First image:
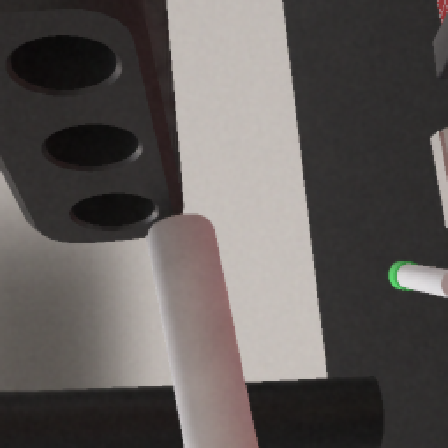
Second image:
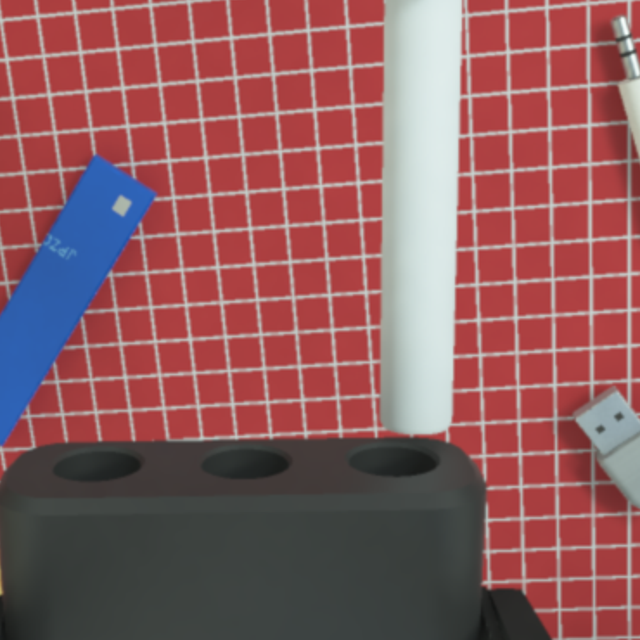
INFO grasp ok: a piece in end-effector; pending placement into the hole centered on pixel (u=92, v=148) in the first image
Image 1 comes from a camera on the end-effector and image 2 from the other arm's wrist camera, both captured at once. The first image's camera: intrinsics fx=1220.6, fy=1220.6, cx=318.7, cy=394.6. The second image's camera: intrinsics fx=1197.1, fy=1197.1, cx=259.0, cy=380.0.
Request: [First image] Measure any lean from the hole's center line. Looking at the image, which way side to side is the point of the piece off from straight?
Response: Left
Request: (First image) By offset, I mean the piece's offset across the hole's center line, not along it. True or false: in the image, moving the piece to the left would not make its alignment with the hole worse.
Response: True
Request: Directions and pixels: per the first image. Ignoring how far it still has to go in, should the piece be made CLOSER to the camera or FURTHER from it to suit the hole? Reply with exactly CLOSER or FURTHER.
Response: CLOSER
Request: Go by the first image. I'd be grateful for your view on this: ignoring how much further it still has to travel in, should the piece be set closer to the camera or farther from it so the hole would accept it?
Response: closer
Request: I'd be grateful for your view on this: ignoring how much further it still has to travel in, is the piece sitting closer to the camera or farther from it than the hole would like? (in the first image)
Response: farther
